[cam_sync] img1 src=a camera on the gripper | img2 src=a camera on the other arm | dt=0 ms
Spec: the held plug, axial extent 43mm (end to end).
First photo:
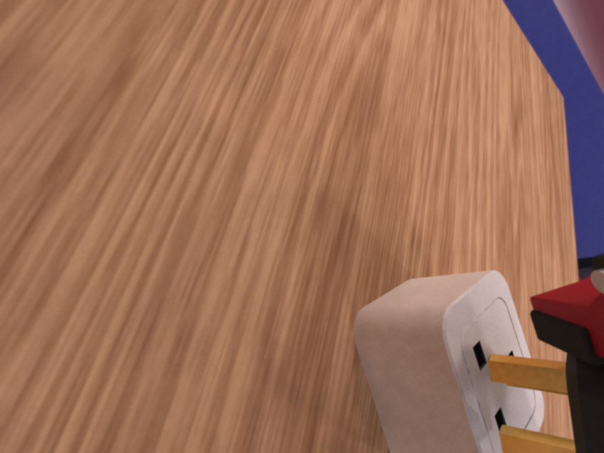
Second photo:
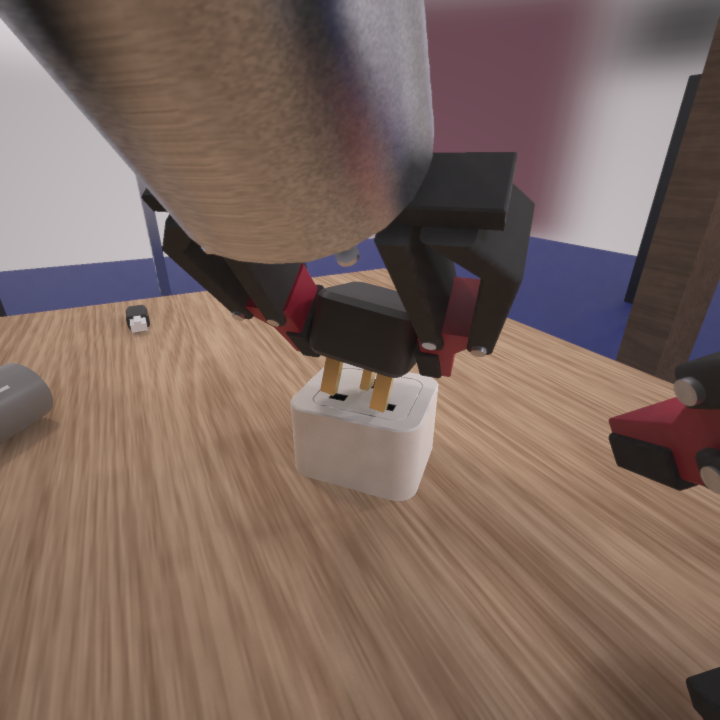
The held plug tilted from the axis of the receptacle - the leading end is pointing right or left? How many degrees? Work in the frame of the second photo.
left, 11°

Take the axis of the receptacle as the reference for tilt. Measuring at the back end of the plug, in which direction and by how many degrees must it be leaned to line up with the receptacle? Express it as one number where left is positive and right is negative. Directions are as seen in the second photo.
+11°

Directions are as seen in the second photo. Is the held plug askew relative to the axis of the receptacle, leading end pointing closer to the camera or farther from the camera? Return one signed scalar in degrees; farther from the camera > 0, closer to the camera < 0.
-6

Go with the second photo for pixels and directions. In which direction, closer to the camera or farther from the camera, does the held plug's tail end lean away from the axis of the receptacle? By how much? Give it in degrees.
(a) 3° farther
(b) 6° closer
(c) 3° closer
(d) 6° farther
d

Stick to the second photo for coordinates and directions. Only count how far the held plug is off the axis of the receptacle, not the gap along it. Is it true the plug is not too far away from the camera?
Yes

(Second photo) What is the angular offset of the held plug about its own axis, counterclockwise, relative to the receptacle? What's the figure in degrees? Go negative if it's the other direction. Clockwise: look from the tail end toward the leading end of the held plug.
0

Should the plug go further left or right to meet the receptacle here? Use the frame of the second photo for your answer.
right

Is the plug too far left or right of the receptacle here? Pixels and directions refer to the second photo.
left
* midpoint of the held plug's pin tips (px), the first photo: (501, 385)
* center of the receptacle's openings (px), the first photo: (501, 374)
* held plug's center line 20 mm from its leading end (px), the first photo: (583, 398)
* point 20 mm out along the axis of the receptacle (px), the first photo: (573, 381)
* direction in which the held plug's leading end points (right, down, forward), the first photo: [-0.77, 0.09, 0.63]
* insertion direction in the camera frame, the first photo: [-0.63, 0.20, 0.75]
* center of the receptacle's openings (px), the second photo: (369, 391)
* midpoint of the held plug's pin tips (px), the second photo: (360, 393)
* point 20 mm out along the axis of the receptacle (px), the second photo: (369, 350)
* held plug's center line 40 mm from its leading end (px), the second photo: (380, 303)
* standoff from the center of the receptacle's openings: 3.3 mm
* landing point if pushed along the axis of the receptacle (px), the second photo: (360, 399)
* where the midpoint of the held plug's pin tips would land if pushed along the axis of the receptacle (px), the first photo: (491, 384)
